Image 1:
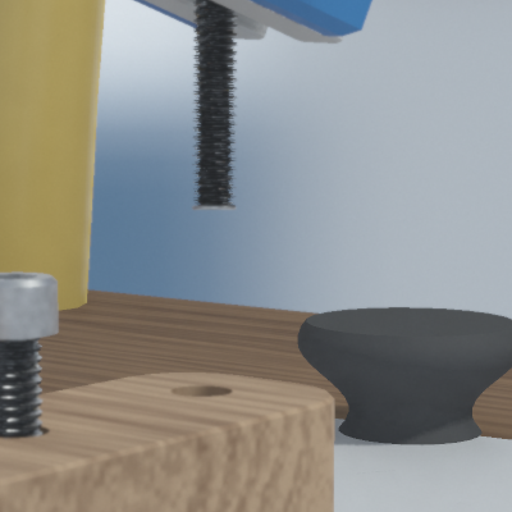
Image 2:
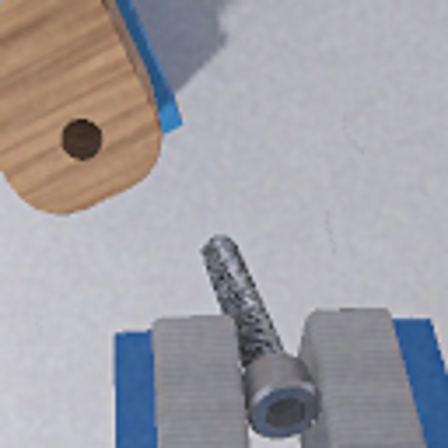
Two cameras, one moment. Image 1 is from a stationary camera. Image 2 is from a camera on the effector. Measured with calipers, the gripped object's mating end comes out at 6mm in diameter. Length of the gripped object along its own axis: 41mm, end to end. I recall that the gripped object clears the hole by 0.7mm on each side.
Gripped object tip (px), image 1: (214, 209)
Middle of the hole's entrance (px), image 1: (201, 391)
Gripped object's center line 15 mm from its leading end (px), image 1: (214, 94)
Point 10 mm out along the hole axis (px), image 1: (201, 306)
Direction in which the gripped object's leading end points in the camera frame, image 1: [-0.01, 1.00, 0.00]
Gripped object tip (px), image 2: (219, 250)
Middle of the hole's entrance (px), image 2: (81, 139)
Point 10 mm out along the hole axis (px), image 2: (80, 159)
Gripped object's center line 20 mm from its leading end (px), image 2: (247, 318)
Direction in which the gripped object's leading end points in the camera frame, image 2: [-0.10, -0.57, 0.81]
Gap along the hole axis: 19 mm
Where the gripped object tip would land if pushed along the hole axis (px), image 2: (205, 203)
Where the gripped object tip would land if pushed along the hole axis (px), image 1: (214, 357)

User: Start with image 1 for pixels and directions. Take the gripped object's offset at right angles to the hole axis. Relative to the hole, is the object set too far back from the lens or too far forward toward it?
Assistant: Too far back from the lens, 25 mm.

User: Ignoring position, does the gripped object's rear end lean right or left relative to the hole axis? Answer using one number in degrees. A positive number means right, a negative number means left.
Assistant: 0

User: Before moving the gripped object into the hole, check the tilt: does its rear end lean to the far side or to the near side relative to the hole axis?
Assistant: Far side

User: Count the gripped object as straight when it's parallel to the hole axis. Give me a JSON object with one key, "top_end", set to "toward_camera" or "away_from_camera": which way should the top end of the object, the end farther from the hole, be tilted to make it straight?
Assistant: {"top_end": "toward_camera"}

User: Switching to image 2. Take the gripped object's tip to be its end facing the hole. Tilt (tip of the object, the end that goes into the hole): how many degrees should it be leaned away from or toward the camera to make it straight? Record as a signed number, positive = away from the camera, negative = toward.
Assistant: 3°

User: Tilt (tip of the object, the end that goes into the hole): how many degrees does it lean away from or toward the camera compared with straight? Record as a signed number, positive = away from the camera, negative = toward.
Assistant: -3°

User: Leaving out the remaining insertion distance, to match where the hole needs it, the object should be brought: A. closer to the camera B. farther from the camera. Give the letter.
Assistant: A
